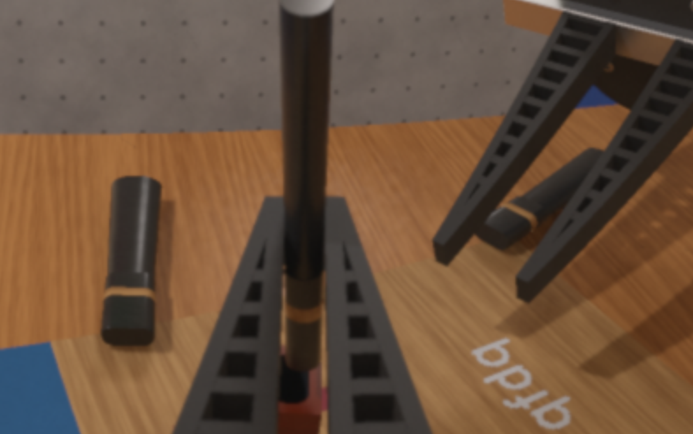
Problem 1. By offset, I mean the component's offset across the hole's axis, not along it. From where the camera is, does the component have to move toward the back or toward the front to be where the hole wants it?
front
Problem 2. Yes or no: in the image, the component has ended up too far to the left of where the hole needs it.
No
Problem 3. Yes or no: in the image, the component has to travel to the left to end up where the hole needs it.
Yes
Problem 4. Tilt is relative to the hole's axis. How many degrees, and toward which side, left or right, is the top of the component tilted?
4 degrees, left
